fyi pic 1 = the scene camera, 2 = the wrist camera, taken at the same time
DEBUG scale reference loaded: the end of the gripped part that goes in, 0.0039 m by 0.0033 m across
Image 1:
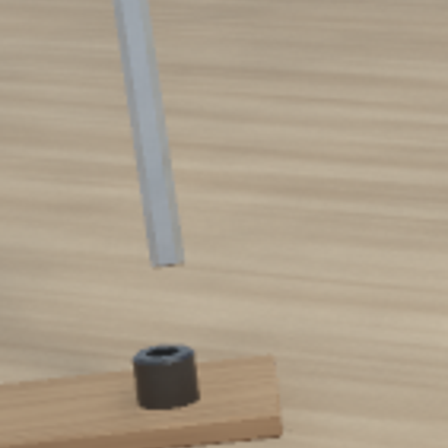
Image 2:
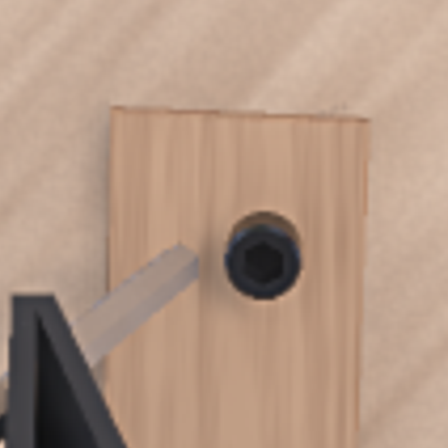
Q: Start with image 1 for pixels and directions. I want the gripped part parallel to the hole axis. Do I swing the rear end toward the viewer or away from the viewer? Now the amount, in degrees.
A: 15 degrees toward
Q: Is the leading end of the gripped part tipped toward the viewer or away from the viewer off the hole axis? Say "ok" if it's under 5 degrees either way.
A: Toward
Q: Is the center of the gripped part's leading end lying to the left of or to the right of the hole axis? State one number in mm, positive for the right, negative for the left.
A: 1.8
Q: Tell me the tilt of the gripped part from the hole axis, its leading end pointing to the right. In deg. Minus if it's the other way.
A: 1
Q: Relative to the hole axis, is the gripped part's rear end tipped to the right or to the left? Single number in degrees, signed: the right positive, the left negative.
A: -1
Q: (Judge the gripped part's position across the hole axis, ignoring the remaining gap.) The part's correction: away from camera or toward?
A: Toward the camera.
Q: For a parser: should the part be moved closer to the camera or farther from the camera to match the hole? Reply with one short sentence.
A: It should be moved closer to the camera.
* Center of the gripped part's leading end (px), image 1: (168, 266)
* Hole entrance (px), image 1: (162, 352)
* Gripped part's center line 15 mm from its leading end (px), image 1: (149, 132)
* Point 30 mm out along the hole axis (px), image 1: (129, 85)
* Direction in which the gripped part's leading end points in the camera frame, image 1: [0.13, 0.99, 0.08]
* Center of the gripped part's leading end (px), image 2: (181, 263)
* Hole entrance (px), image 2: (262, 263)
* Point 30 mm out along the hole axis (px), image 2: (252, 360)
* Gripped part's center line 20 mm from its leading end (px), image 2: (100, 328)
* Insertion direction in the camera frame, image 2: [0.11, -0.11, 0.99]
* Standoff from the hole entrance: 7.8 mm
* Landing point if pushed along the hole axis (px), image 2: (186, 242)
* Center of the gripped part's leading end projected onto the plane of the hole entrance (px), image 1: (176, 333)
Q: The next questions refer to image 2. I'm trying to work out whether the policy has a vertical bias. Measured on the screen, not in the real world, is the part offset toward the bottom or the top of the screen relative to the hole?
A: Top
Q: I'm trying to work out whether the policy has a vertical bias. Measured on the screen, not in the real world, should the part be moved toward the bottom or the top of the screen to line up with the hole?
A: Bottom
